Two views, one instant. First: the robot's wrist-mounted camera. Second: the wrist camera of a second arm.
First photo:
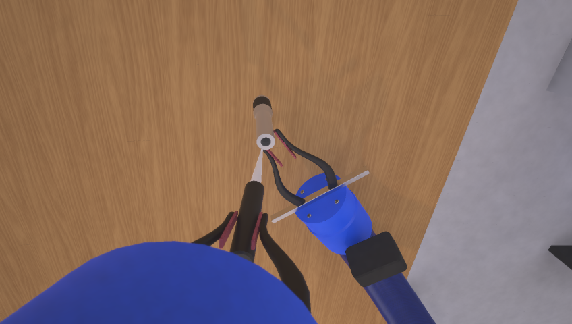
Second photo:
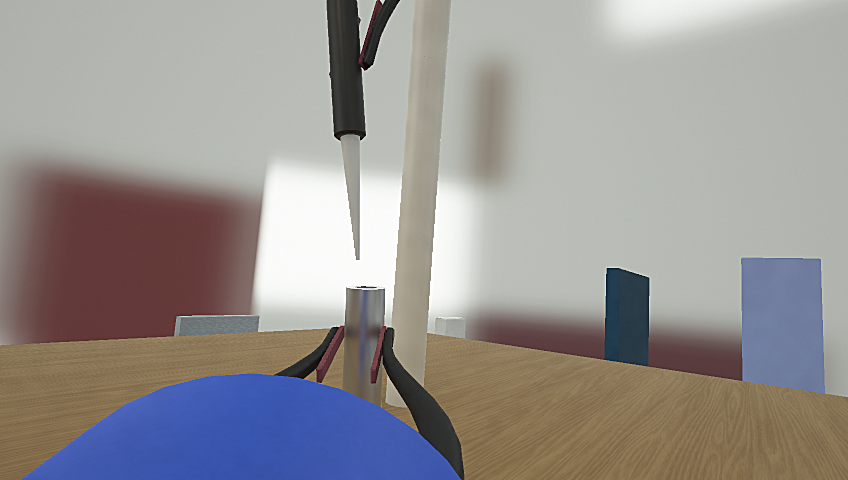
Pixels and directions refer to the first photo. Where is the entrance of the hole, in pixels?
(265, 141)

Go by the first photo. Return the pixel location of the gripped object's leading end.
(262, 149)

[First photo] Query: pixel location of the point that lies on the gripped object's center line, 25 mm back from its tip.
(258, 166)

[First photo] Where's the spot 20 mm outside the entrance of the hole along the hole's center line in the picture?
(267, 154)

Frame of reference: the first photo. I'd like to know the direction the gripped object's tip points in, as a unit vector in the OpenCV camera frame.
[0.03, -0.54, 0.84]

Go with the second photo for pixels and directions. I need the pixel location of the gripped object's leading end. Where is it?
(357, 259)

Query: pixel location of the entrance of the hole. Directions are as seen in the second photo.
(366, 287)

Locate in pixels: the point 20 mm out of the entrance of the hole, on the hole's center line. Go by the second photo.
(368, 236)

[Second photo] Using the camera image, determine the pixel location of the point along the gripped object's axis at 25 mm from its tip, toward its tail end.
(353, 198)

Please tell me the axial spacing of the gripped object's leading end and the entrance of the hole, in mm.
11

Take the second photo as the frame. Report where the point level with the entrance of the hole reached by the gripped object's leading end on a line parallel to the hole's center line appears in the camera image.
(356, 286)

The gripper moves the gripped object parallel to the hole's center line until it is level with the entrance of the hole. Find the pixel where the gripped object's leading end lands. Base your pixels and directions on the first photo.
(261, 143)

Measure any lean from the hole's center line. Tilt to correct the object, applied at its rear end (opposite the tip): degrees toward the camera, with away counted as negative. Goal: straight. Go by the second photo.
5.1°

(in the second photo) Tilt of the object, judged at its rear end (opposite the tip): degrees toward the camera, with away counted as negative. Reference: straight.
-5.1°

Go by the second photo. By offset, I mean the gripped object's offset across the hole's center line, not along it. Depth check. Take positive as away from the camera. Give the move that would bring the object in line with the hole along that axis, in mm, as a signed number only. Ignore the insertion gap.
-1

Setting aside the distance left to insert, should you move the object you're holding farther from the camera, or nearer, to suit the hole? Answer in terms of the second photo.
Nearer

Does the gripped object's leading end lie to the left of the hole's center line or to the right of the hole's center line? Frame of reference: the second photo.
left

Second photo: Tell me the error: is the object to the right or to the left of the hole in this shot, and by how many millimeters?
To the left, 4 millimeters
